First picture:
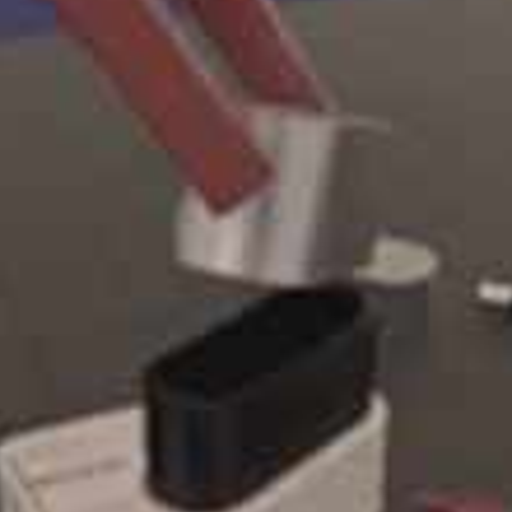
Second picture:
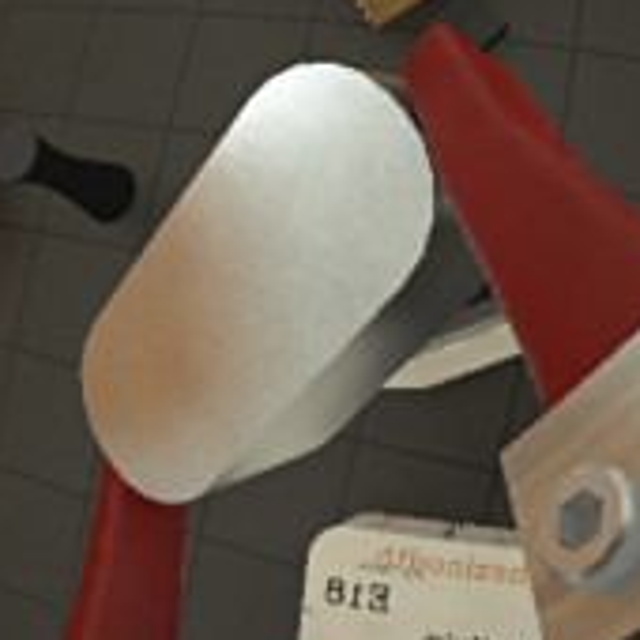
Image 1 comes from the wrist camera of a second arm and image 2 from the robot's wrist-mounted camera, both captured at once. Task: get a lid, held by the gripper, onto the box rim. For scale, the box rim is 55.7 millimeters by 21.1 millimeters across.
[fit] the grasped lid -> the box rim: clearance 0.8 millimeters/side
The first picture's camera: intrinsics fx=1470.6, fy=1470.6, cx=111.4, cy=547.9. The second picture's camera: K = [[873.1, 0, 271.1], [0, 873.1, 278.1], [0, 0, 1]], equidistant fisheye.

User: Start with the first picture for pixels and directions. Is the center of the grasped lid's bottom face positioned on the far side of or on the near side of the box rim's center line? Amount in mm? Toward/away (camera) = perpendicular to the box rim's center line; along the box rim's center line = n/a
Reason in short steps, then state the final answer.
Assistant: The first picture: leading end at [277, 261], box rim at [264, 338]
The second picture: leading end at [350, 284], box rim at [409, 254]
Let g be the gap along the axis, d the offset away from the first picture's camera, and s the offset to the right in the first picture
s ≈ 2.1 mm
In the first picture it looks 13.8 mm out along the axis: 0.87 g + 0.49 d = 13.8
In the second picture it looks 8.4 mm across the axis (down is positive): 0.99 d + 0.15 s = 8.4
Solving: g = 11.3 mm, d = 8.2 mm
So: 8.2 mm to the far side
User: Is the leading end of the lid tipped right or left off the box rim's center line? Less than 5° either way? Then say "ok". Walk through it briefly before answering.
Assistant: Leading end at [277, 261]
20 mm back along its center line: [298, 150]
If it were straight, that would be at [280, 157]
The difference has a component of 18.3 px right
At about 5.7 px/mm, that's 18.3 / 5.7 = 3.2 mm
Its tail end leans asin(3.2 / 20) = 9° that way, so its leading end points left
So: Left
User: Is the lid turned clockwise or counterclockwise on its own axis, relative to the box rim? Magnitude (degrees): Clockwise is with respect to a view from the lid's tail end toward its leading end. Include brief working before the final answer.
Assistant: Across its leading end, its midline runs from [209, 248] to [347, 276]
Matched to the box rim, that would run from [221, 247] to [336, 277]
So it's rolled about 20° counterclockwise
So: 20° counterclockwise
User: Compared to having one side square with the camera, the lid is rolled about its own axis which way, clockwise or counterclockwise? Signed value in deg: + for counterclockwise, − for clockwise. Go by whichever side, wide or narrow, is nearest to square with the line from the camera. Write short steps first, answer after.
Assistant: Across its leading end, its midline runs from [209, 248] to [347, 276]
Square to the camera, that would run from [205, 249] to [349, 274]
So it's rolled about 15° clockwise
So: -15
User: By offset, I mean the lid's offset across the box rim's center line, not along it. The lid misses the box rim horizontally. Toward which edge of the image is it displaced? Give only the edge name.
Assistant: right
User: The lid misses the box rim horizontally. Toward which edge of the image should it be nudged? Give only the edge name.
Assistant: left
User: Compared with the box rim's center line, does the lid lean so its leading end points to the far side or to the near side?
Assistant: Near side
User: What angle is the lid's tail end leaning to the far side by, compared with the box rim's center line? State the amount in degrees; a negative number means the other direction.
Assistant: 20
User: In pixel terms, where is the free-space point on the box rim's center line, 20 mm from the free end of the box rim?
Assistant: [266, 237]
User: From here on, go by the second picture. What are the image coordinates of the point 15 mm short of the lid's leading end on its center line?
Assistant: [284, 296]
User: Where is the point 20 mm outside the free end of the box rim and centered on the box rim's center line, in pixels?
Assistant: [380, 229]
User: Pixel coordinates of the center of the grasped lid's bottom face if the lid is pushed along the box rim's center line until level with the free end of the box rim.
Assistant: [370, 294]
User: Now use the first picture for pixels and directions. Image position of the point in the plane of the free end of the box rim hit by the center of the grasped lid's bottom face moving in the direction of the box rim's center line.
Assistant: [276, 316]
